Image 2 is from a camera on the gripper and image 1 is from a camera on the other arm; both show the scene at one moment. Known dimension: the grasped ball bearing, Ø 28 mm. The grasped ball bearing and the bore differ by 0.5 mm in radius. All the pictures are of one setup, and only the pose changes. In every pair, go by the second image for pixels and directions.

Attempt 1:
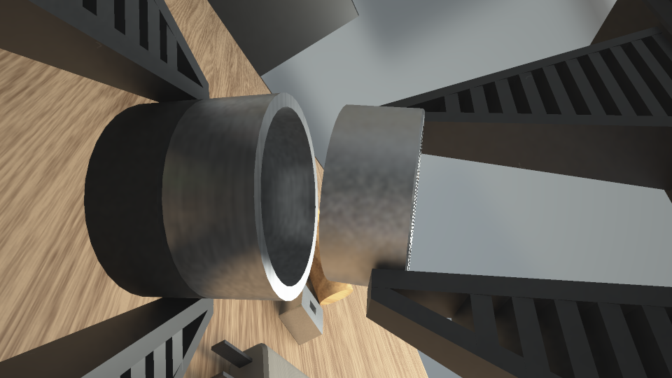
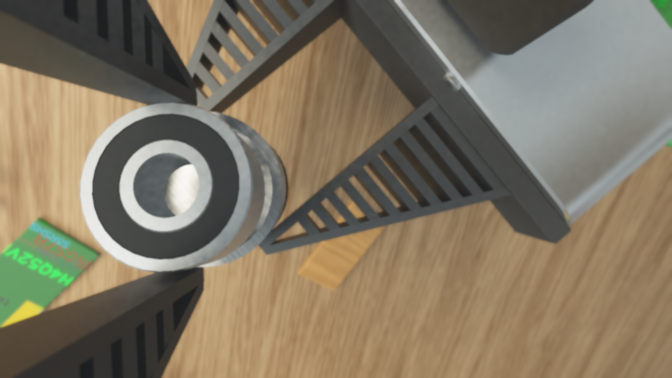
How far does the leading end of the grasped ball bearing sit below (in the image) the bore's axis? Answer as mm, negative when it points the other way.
0.4
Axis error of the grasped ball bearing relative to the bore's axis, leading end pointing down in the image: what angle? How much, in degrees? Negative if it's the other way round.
7.0
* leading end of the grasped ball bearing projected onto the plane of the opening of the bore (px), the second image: (204, 191)

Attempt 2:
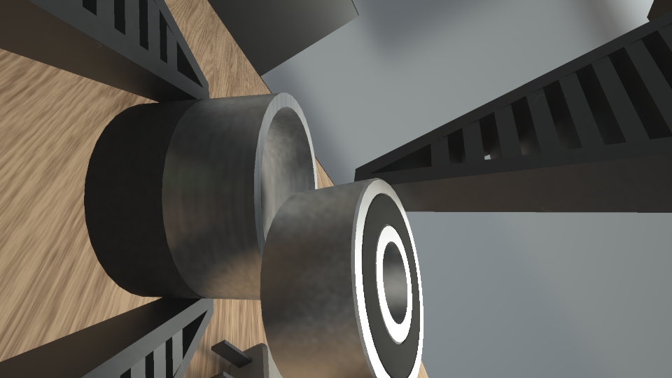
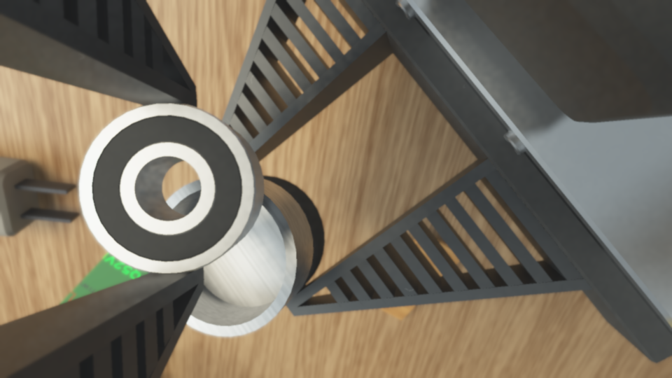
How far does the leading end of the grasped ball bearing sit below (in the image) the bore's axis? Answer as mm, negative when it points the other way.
-14.8
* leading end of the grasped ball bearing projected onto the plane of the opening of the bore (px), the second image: (206, 186)

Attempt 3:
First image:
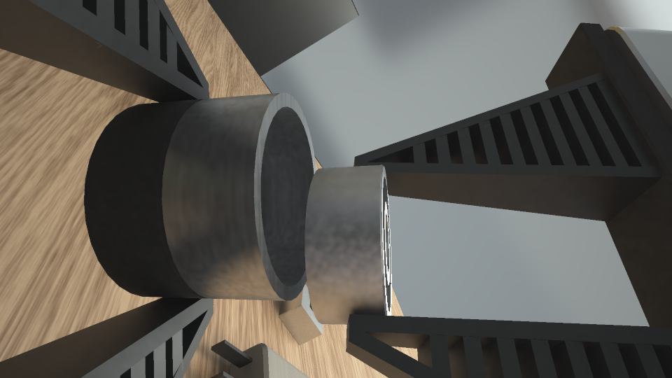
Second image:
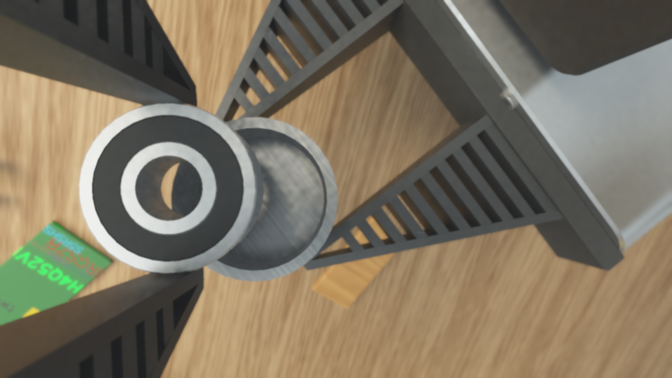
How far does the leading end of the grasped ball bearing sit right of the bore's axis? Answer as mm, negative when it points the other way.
-12.1
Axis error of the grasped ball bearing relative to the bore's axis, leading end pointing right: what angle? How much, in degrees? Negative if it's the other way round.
-0.1
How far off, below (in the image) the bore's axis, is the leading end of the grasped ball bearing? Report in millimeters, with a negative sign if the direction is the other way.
-2.0
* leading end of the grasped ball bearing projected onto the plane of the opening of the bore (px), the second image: (194, 188)
